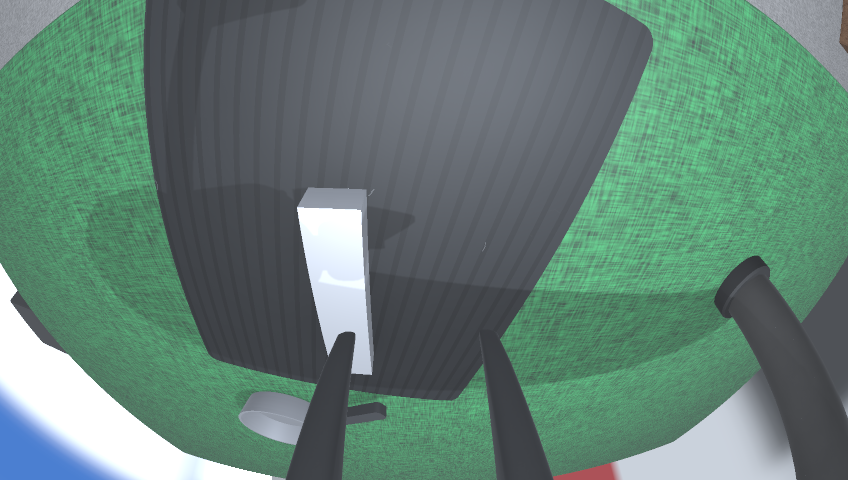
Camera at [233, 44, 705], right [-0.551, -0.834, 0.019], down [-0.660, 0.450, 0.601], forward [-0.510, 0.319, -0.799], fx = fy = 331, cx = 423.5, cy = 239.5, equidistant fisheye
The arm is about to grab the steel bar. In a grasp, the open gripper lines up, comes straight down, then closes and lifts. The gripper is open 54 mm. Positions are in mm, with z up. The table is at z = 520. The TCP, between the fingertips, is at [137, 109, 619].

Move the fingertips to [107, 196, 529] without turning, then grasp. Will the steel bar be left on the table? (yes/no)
no

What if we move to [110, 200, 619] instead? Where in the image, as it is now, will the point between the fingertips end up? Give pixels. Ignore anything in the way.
[320, 400]

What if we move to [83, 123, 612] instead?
[449, 378]
